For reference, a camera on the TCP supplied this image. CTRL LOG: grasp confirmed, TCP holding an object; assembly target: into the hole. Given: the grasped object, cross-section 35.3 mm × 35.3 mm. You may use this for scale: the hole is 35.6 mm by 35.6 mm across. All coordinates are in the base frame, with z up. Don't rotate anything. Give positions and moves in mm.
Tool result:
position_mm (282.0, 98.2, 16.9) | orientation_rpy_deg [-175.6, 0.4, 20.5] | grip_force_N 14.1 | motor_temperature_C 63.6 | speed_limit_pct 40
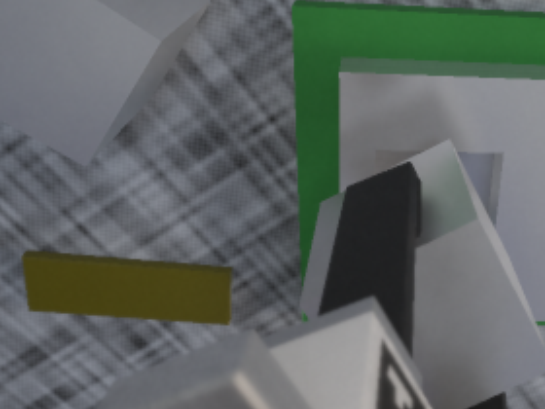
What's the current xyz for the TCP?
(282.0, 98.2, 16.9)

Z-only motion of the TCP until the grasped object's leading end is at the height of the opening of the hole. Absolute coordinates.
(282.0, 98.2, -5.8)

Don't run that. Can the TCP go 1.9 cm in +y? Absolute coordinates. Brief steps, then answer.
Now at (282.0, 98.2, 16.9)
Move by (0.0, 19.0, 0.0)
x: 282.0 + 0.0 = 282.0
y: 98.2 + 19.0 = 117.2
z: 16.9 + 0.0 = 16.9
Answer: (282.0, 117.2, 16.9)
